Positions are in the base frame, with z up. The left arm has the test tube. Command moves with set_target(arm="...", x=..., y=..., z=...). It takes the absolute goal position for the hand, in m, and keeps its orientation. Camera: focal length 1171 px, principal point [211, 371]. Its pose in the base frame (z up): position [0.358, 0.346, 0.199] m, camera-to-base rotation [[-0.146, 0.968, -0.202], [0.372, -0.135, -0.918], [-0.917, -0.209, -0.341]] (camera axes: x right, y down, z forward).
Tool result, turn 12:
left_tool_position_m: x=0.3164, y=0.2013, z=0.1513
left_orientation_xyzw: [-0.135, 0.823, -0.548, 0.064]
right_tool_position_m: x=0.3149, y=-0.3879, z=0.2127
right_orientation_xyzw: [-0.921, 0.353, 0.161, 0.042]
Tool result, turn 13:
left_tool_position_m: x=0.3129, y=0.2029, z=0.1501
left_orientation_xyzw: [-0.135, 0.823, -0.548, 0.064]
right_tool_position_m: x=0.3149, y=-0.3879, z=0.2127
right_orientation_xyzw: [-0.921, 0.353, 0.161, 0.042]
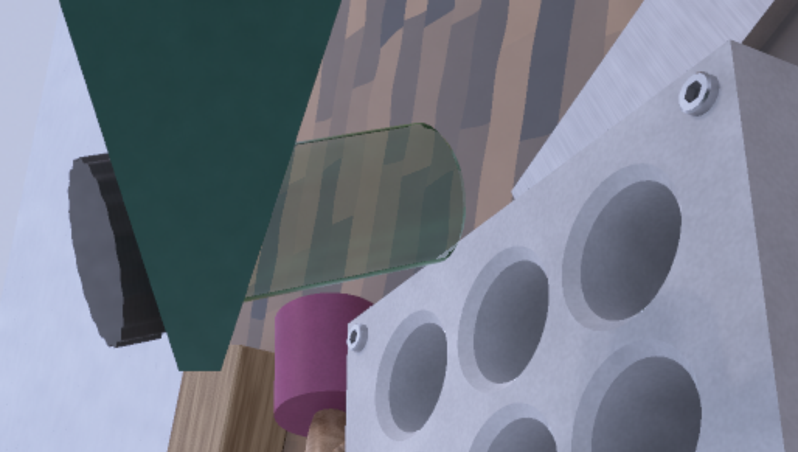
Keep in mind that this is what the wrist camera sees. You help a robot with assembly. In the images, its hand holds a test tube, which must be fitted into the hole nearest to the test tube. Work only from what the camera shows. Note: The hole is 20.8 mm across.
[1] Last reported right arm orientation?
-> [-0.921, 0.353, 0.161, 0.042]
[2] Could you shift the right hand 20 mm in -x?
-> set_target(arm="right", x=0.2949, y=-0.3879, z=0.2127)
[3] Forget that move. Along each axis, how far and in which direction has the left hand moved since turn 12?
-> x=-0.0035, y=0.0016, z=-0.0012
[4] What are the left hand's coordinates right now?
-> x=0.3129, y=0.2029, z=0.1501
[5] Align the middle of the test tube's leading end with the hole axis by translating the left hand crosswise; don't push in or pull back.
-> set_target(arm="left", x=0.3134, y=0.2046, z=0.1501)
